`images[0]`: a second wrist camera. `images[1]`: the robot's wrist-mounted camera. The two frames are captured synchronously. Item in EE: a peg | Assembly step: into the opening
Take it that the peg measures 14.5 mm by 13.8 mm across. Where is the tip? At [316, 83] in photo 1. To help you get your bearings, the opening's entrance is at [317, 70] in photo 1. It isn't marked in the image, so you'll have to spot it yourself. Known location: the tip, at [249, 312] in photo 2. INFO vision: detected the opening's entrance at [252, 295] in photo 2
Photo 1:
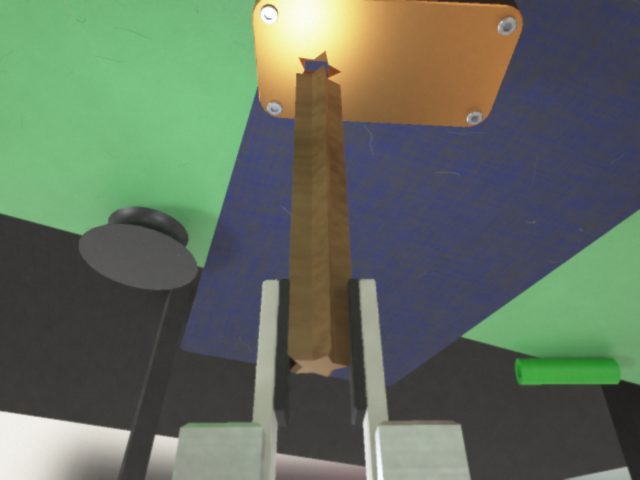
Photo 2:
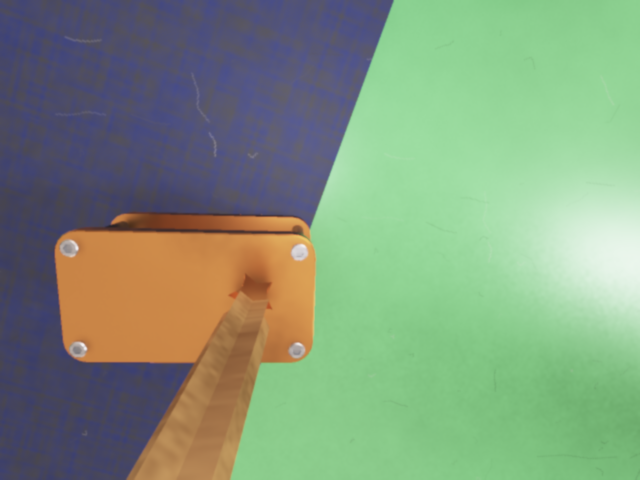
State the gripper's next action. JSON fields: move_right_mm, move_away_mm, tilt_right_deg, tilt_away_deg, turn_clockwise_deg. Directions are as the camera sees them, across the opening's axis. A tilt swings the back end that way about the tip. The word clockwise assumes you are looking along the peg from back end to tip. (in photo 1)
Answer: {"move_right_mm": 0.1, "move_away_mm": 1.9, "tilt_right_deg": -3, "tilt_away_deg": 0, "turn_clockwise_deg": 2}

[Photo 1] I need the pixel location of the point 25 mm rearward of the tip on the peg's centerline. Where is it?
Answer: [316, 136]

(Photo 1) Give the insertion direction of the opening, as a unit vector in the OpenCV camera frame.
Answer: [0.04, -0.80, 0.60]

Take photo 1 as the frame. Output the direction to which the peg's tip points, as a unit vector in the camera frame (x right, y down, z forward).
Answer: [-0.01, -0.80, 0.60]

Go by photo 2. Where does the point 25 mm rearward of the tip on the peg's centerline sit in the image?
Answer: [233, 351]

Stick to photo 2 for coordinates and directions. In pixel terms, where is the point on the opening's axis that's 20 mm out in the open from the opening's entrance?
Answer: [245, 319]

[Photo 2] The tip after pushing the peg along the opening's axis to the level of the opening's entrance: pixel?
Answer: [252, 301]

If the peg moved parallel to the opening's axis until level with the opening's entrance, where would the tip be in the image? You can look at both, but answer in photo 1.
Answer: [317, 65]
